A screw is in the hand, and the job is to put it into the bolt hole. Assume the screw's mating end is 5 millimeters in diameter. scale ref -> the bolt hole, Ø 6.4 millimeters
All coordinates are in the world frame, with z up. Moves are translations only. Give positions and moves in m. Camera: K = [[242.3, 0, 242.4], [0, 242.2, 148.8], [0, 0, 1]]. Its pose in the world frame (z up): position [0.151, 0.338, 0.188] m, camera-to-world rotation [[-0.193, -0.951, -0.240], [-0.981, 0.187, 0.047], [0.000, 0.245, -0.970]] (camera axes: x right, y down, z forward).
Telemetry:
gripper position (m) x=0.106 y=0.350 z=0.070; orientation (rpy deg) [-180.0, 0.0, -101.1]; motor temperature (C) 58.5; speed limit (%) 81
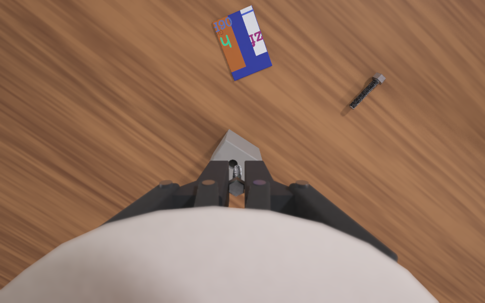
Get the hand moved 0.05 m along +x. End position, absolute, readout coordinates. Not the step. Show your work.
Now at x=0.106 y=0.350 z=0.070
Move by x=0.050 y=0.000 z=0.000
x: 0.106 + 0.050 = 0.156
y: 0.350 + 0.000 = 0.350
z: 0.070 + 0.000 = 0.070
Answer: x=0.156 y=0.350 z=0.070
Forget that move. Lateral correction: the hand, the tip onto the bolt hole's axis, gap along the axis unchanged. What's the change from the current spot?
x=0.000 y=0.003 z=0.000
